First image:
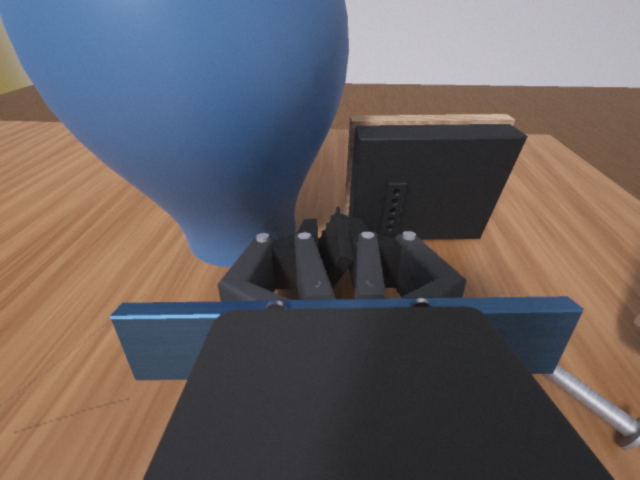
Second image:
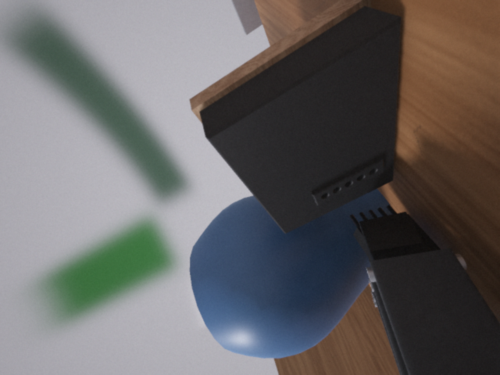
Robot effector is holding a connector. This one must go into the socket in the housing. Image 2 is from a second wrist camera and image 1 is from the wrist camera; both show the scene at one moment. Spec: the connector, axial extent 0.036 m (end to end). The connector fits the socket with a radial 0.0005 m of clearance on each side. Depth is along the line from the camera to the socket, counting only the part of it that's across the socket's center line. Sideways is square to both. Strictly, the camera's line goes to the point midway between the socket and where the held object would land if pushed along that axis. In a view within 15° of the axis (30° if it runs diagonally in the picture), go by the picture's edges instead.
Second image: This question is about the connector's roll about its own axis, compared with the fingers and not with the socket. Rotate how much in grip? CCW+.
+25°
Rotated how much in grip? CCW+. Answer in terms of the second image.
-25°
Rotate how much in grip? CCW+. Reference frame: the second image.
+25°
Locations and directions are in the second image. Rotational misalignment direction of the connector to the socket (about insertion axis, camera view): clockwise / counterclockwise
clockwise
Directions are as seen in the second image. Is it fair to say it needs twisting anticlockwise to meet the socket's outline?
Yes
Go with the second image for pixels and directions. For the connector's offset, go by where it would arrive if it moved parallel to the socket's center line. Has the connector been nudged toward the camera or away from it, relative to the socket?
Away from it
